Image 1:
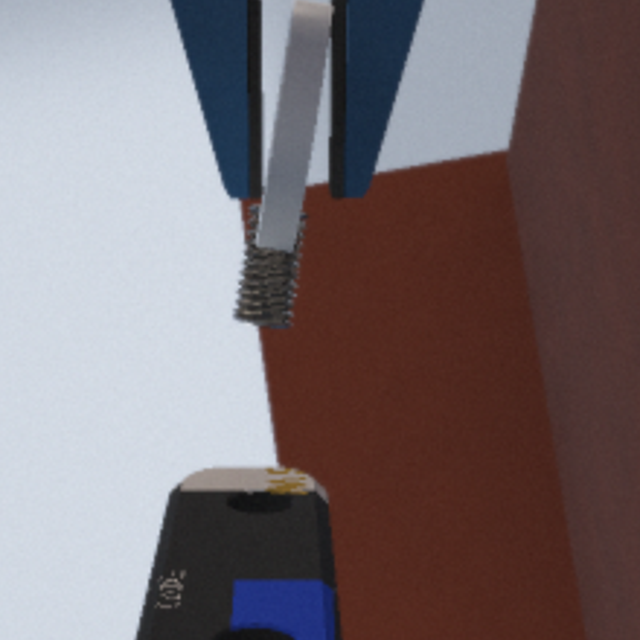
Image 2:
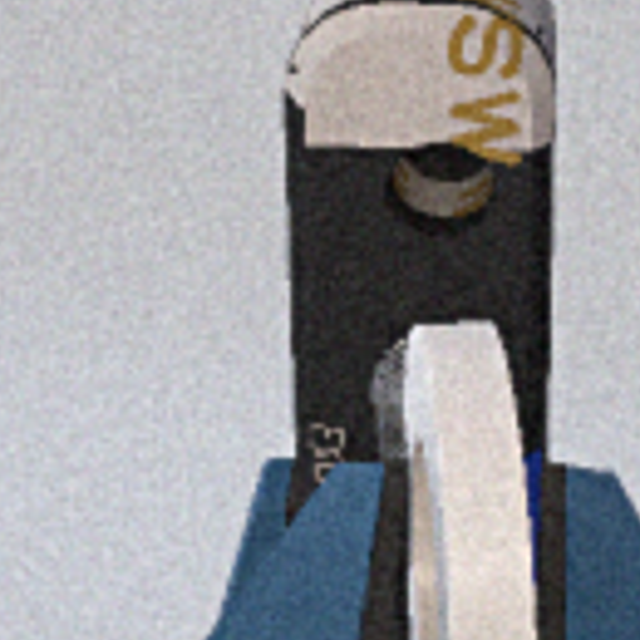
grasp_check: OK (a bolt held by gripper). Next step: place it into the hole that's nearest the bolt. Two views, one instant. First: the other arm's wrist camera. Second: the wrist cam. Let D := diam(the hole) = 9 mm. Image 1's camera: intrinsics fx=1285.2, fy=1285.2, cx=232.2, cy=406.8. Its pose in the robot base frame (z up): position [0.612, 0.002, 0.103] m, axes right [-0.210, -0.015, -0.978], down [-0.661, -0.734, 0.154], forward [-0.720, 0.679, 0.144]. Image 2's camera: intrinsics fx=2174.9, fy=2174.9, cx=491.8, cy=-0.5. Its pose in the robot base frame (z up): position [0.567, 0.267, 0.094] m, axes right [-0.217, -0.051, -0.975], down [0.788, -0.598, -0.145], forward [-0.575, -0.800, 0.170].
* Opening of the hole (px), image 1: (261,500)
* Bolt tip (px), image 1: (261,322)
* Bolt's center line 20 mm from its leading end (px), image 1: (286,167)
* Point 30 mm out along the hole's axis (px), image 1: (260,285)
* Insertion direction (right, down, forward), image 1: [0.01, 0.96, 0.29]
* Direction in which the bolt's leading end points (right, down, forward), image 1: [-0.15, 0.97, 0.21]
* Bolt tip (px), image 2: (424,382)
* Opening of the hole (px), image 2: (441,192)
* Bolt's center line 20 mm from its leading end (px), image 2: (454,529)
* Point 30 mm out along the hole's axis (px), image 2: (417,389)
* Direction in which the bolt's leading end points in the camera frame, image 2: [-0.13, -0.31, 0.94]
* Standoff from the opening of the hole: 26 mm
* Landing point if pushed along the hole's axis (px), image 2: (444,216)
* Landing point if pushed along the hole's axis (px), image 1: (262,506)
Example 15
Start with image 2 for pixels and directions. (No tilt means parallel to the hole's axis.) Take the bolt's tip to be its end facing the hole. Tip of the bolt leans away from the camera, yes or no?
Yes
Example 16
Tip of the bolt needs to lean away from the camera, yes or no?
No
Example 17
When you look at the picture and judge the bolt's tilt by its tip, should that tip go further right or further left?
The tip should go further right.
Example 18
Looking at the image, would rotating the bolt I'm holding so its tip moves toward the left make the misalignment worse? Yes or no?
Yes
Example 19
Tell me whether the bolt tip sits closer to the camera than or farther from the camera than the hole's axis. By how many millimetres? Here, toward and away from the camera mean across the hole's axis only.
2 mm farther
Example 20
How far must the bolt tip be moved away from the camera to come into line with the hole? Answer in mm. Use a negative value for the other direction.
-2
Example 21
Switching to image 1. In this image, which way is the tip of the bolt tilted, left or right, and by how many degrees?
Left, 9 degrees
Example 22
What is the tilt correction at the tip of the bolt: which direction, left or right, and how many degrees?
Right, 9°
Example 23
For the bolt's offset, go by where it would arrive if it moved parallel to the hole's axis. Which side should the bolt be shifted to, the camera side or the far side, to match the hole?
The far side, 2 mm.
